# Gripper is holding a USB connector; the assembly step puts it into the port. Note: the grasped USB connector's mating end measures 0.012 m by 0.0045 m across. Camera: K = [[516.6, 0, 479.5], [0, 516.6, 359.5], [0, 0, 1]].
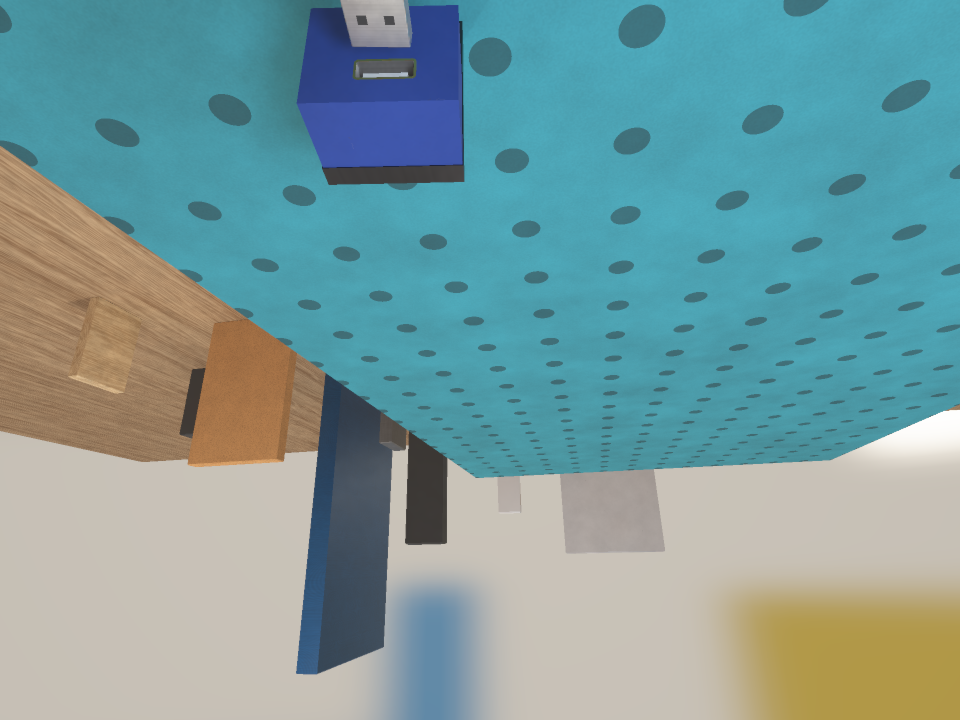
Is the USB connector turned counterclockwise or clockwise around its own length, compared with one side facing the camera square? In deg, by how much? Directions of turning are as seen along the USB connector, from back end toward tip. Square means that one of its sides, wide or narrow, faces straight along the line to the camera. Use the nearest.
13.4° clockwise
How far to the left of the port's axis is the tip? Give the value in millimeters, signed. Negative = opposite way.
-0.7
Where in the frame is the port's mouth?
(384, 69)
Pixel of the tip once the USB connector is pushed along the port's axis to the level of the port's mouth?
(387, 65)
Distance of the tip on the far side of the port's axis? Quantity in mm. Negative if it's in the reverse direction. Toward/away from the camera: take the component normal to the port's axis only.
1.0
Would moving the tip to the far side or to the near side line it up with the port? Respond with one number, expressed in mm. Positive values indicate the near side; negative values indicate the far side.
1.0
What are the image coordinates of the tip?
(382, 40)
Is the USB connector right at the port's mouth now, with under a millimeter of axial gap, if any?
No
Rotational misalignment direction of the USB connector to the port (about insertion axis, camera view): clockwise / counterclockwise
clockwise
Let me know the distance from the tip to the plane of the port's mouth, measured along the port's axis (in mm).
5.7
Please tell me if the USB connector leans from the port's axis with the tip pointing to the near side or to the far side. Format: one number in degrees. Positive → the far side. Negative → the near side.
0.0
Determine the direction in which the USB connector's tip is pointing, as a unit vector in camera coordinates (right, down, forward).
[0.01, 0.37, 0.93]
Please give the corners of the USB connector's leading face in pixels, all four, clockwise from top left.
(354, 32), (412, 32), (410, 48), (351, 47)
